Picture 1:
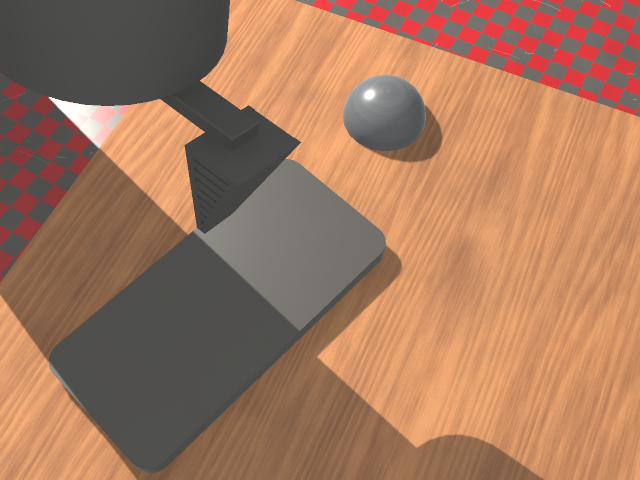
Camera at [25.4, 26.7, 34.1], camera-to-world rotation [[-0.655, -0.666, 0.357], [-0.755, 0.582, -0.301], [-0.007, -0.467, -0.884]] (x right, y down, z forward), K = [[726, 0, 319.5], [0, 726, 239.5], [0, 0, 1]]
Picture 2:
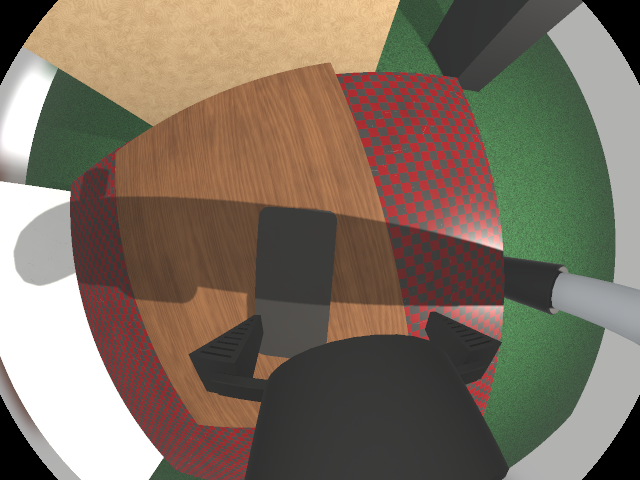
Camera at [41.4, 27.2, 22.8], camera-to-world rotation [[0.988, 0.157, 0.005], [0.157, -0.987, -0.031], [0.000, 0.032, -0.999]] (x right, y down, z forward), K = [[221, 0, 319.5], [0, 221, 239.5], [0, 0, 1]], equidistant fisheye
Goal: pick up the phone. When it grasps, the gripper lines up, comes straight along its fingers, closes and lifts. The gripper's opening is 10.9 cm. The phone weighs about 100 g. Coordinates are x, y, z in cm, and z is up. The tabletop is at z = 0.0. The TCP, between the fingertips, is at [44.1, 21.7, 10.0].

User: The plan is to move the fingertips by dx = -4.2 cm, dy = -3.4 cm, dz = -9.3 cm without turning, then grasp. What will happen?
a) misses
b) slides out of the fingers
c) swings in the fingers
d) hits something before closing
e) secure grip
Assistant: e

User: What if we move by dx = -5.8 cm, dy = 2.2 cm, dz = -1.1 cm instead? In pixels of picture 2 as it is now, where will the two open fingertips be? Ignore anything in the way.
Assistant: [193, 270] and [348, 275]

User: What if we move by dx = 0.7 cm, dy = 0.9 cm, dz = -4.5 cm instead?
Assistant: [285, 294] and [413, 292]

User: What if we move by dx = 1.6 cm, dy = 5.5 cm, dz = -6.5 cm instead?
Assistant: [306, 239] and [423, 240]

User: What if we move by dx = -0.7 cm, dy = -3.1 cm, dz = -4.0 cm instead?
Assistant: [263, 336] and [390, 336]

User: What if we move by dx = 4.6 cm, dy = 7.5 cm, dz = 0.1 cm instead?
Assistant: [355, 217] and [495, 223]

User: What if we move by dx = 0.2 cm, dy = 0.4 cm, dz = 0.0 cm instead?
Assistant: [266, 319] and [431, 315]

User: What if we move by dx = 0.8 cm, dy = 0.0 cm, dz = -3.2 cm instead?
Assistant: [282, 310] and [418, 307]
